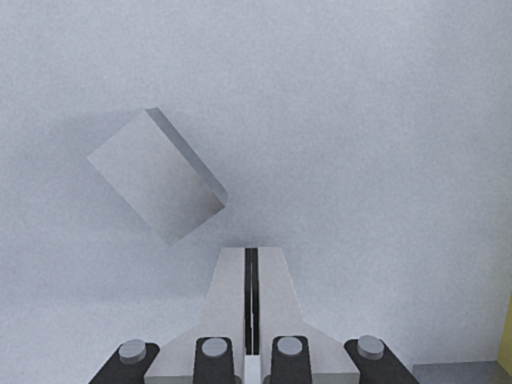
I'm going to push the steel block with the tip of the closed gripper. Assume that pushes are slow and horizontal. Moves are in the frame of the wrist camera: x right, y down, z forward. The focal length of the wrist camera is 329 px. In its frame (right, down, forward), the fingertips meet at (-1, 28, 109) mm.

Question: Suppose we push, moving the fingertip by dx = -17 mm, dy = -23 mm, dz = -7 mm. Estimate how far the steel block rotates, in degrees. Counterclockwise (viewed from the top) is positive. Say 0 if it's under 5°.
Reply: 0
